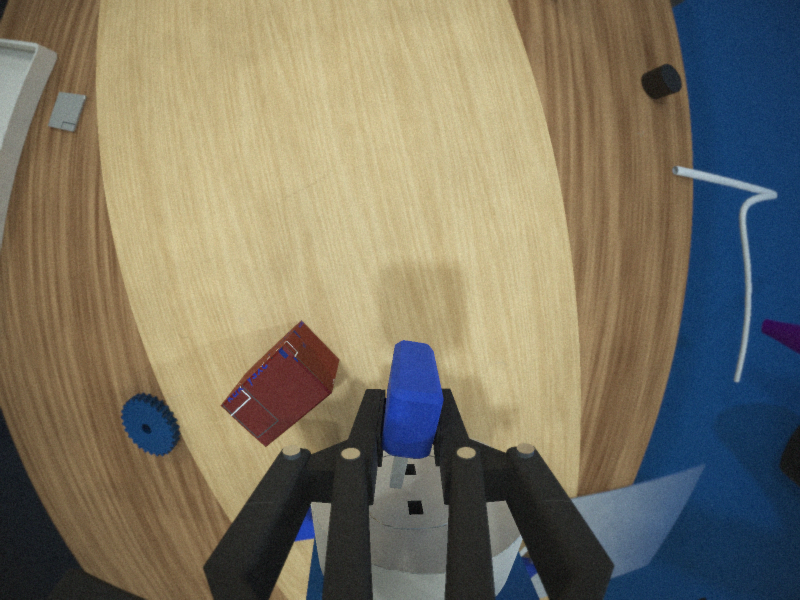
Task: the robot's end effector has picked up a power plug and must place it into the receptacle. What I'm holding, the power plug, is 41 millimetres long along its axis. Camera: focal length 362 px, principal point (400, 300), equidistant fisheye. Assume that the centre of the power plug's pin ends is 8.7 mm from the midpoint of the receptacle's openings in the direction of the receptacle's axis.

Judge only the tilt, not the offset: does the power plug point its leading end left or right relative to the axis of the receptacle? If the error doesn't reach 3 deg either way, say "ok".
left
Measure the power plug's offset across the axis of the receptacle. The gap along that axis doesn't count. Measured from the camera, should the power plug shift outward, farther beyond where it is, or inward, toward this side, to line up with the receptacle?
Inward
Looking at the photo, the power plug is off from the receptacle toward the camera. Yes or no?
No
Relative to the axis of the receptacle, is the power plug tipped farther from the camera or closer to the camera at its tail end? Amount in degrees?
0 deg
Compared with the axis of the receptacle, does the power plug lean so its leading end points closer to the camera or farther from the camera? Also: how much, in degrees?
0 deg
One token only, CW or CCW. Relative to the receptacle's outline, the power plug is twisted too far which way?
CW
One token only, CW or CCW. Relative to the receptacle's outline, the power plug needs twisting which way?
CCW
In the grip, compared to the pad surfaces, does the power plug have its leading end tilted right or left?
left
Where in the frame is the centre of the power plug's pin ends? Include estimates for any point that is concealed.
(396, 463)
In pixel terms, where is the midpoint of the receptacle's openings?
(412, 487)
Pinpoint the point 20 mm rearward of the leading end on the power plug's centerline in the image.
(405, 418)
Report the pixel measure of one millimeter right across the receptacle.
2.7
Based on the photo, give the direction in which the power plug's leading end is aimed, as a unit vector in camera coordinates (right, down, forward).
[-0.16, 0.96, 0.21]
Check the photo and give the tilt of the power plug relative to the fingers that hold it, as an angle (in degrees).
92
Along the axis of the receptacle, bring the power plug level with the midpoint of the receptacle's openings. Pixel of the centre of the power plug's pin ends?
(395, 481)
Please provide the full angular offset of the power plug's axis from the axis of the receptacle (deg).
7
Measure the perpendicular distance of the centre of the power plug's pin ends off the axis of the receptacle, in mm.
6.9
